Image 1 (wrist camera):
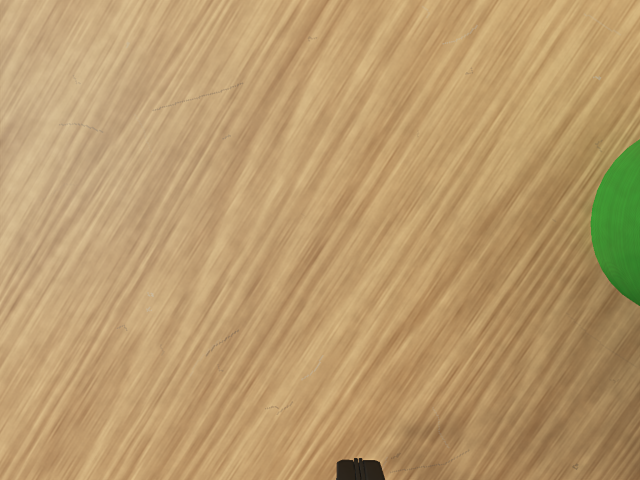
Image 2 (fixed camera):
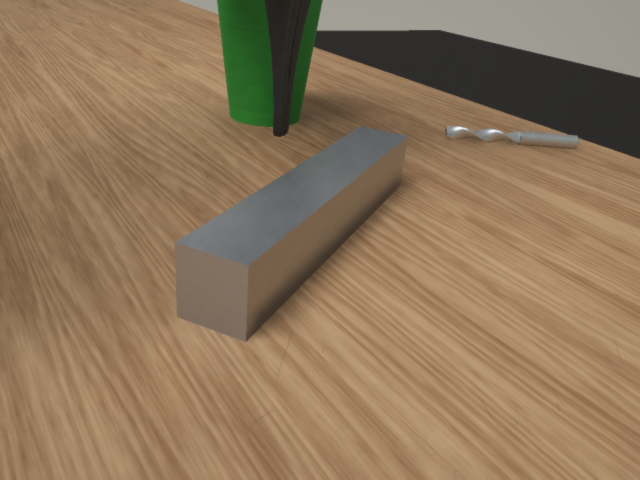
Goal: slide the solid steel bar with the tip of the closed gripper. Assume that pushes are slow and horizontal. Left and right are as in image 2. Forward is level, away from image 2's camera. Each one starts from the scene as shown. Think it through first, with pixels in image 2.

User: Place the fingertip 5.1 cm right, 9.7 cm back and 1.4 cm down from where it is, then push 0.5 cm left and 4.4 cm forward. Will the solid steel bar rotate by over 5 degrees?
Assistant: Center of mass: (318, 206)
Path: (375, 232) to (359, 195)
Looking along the push, its line passes 2.7 cm right of the center of mass.
Pushing on the right turns it counterclockwise.
Answer: Yes.

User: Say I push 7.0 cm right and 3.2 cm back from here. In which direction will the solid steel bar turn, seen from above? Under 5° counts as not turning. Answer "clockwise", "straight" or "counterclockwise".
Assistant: Center of mass: (318, 206)
Path: (280, 134) to (401, 161)
Looking along the push, its line passes 7.3 cm left of the center of mass.
Pushing on the left turns it clockwise.
Answer: clockwise

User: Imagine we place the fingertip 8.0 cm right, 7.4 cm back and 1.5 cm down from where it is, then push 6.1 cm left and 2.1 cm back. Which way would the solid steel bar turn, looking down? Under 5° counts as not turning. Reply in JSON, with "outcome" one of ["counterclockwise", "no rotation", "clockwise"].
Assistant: Center of mass: (318, 206)
Path: (427, 219) to (307, 228)
Looking along the push, its line passes 0.3 cm left of the center of mass.
That leaves almost no lever to turn it.
Answer: {"outcome": "no rotation"}

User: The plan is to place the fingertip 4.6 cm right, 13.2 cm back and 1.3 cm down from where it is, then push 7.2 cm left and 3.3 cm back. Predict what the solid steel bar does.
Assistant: Center of mass: (318, 206)
Path: (370, 267) to (181, 297)
Looking along the push, its line passes 4.7 cm left of the center of mass.
Pushing on the left turns it clockwise.
Answer: It slides, and turns clockwise by about 15° (seen from above).

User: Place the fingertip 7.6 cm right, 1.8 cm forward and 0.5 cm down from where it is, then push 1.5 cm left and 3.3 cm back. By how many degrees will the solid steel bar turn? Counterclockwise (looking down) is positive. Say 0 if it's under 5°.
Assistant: Center of mass: (318, 206)
Path: (400, 143) to (381, 158)
Looking along the push, its line passes 0.2 cm left of the center of mass.
That leaves almost no lever to turn it.
Answer: 0

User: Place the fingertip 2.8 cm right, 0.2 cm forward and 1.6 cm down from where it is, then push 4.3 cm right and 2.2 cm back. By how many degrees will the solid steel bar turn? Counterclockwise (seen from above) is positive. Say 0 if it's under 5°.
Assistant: Center of mass: (318, 206)
Path: (324, 162) to (396, 180)
Looking along the push, its line passes 8.4 cm left of the center of mass.
Pushing on the left turns it clockwise.
Answer: -15
